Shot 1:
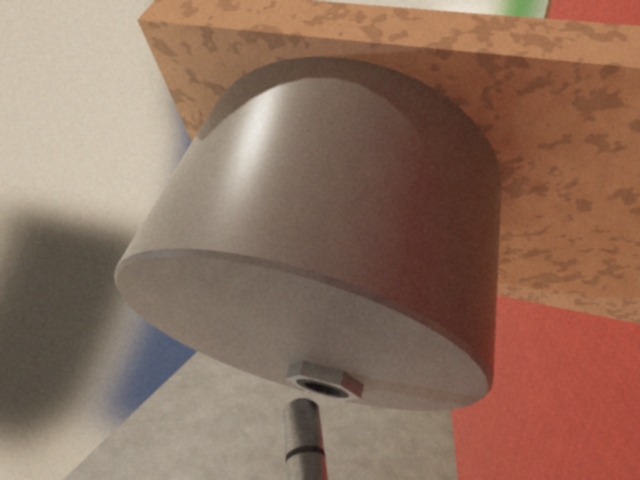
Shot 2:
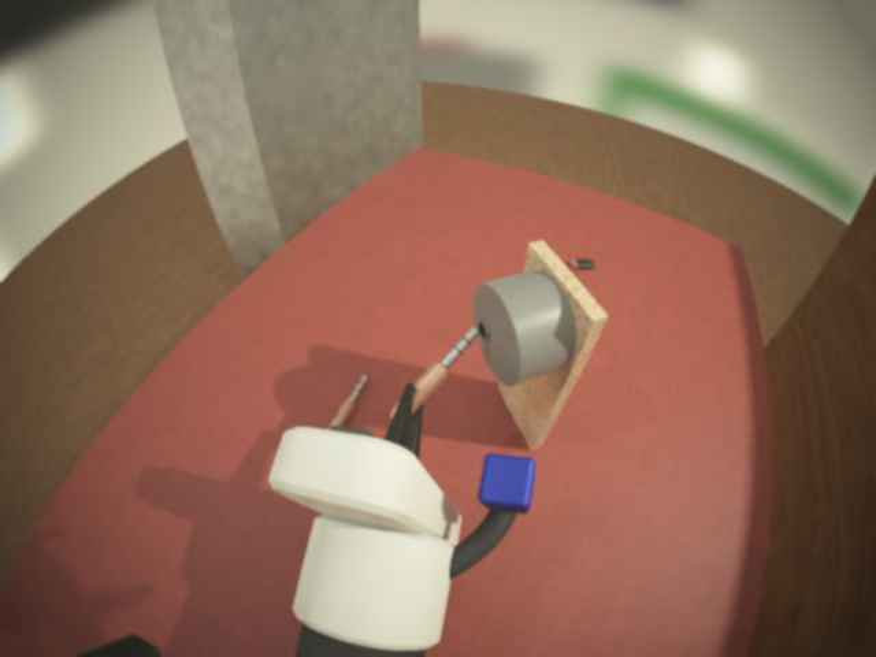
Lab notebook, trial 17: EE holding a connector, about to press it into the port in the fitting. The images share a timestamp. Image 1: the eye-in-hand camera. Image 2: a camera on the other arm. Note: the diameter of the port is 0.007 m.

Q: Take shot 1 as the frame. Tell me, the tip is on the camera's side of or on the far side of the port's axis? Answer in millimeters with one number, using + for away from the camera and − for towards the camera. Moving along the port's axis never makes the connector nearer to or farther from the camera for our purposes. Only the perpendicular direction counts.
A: -0.2

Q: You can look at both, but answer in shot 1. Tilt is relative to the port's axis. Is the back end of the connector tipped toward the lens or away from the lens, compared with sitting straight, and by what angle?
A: Toward the lens, 26°

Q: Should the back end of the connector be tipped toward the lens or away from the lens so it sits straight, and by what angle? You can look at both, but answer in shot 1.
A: Away from the lens, 26°

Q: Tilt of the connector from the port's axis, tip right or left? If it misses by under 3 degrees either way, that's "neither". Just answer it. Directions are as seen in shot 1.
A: left

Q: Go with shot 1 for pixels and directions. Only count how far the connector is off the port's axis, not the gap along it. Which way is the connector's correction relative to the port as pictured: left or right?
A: Right

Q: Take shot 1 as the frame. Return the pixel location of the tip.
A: [300, 405]

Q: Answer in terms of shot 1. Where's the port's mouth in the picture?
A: [322, 388]

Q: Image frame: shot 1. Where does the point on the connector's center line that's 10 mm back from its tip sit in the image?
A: [305, 462]

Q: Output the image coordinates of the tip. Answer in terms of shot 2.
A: [477, 329]

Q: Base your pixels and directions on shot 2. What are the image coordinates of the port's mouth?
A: [482, 330]

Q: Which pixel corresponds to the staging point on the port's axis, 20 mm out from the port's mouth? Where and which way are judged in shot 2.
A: [450, 338]

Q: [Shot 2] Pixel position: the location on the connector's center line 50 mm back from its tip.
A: [419, 392]

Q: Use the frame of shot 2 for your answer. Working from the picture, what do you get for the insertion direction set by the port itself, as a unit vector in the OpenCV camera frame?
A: [0.94, -0.26, 0.22]

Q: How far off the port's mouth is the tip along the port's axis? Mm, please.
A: 3.8 mm

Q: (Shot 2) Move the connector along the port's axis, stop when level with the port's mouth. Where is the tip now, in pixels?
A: [482, 327]

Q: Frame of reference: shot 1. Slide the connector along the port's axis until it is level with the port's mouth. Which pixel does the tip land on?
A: [306, 383]
